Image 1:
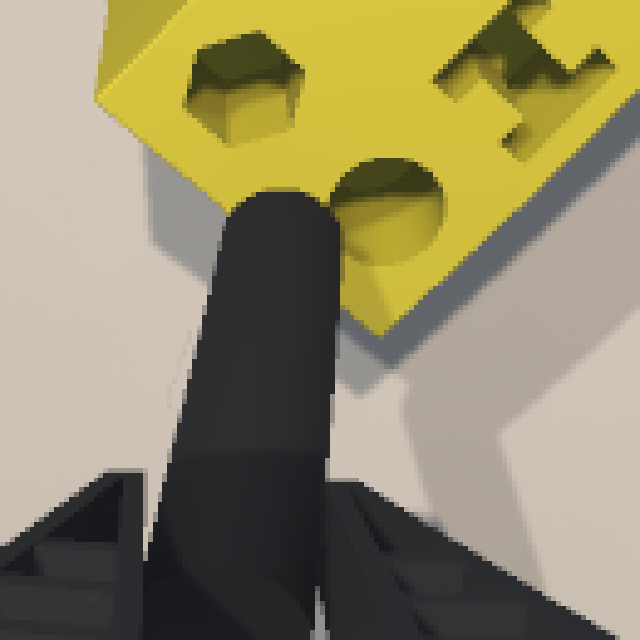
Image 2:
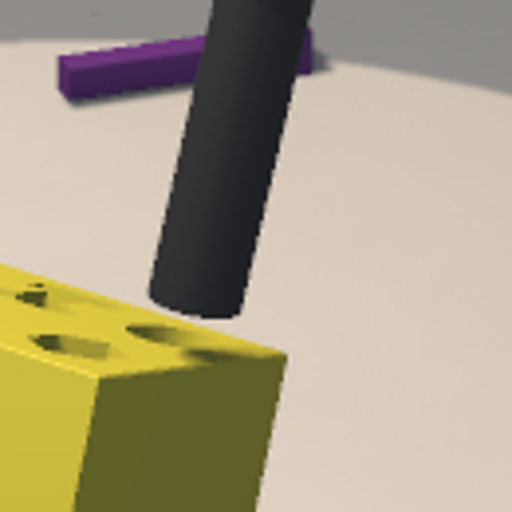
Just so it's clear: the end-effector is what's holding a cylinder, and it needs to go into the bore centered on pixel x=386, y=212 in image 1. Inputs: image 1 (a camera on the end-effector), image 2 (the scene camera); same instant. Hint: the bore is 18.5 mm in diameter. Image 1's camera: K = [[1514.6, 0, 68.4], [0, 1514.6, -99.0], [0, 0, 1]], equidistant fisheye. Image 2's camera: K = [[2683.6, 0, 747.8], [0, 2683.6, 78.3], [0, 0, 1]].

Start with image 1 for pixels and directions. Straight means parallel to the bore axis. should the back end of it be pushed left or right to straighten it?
right
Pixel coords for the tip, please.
(282, 243)
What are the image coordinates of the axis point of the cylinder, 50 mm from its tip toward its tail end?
(253, 436)
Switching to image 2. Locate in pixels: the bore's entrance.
(174, 336)
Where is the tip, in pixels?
(194, 302)
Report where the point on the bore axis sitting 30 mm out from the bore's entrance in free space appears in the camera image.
(204, 185)
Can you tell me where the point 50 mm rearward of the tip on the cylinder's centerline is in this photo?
(253, 47)
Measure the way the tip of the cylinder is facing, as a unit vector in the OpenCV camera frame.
[-0.25, 0.95, 0.17]
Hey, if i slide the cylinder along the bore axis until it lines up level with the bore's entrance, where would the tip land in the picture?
(183, 355)
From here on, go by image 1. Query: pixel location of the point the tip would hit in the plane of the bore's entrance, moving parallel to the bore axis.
(278, 212)
